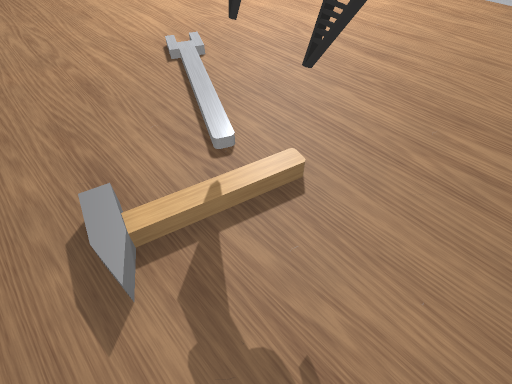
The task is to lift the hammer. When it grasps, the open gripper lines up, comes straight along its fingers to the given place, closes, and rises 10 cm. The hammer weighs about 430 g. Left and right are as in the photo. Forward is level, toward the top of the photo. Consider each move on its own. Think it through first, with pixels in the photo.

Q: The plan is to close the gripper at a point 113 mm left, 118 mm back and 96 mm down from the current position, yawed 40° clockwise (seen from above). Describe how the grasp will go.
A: Open fingertips: (82, 302) and (143, 188)
Their height above the table: 15 mm
Way in: clear.
The fingers overlap it by 12 mm from their tips.
They meet a corner or a slope.
That's too steep for friction to hold.
Answer: It slips out of the fingers as they lift.

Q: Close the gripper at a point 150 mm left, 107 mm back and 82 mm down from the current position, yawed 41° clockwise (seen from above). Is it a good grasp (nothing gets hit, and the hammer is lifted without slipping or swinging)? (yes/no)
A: Open fingertips: (19, 276) and (100, 167)
Their height above the table: 29 mm
Way in: clear.
Between the pads: nothing. They close 3 mm short of it.
Answer: no

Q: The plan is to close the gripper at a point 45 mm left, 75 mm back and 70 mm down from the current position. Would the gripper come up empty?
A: Open fingertips: (183, 137) and (241, 215)
Their height above the table: 41 mm
Way in: clear.
Between the pads: nothing. They close 23 mm short of it.
Answer: Yes.

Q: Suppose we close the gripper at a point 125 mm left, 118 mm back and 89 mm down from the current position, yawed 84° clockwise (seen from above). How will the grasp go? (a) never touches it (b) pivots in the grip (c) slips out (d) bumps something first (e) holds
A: Open fingertips: (21, 269) and (161, 199)
Their height above the table: 22 mm
Way in: clear.
The fingers overlap it by 5 mm from their tips.
Width at the pads: 26 mm
Once gripped, the pads press on it about 5° from head-on.
Weight: about 430 g
Center of mass: (121, 227)
The pads can hold that.
Answer: e
